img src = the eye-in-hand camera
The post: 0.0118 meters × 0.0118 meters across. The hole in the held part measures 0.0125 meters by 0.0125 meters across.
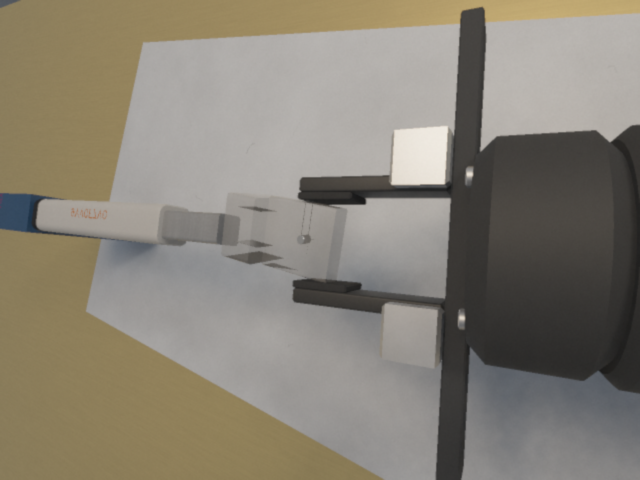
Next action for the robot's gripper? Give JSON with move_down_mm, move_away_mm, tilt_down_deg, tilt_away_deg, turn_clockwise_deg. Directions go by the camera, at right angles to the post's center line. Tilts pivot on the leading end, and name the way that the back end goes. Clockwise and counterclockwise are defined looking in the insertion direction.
{"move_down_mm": 2.9, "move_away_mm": 2.8, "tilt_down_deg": -8, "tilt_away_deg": 0, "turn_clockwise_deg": 9}
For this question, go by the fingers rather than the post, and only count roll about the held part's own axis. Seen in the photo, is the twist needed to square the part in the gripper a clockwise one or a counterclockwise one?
It's a clockwise twist.
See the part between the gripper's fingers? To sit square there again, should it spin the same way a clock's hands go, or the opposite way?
It should spin the same way as a clock's hands, by 7°.
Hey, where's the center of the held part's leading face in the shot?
[245, 223]
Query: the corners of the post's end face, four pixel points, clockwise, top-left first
[219, 212], [240, 216], [237, 246], [215, 244]
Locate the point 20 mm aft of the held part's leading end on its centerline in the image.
[289, 234]
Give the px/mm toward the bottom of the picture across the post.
2.6
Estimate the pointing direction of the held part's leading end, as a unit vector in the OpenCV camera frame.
[-0.84, -0.21, 0.49]
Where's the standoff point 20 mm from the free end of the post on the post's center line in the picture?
[270, 233]
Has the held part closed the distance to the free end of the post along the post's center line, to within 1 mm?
no
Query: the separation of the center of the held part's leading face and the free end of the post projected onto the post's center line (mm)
10.5
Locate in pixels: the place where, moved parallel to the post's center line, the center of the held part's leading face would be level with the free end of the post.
[224, 222]
